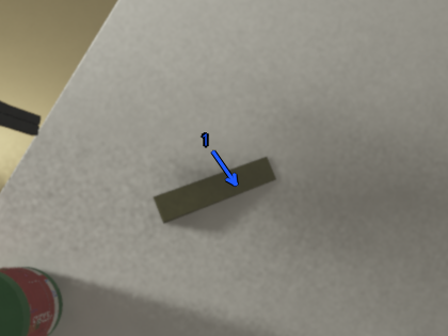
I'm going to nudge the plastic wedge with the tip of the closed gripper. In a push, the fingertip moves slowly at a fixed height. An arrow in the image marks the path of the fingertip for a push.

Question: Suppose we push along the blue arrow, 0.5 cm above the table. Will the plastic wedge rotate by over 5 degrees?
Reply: Yes.
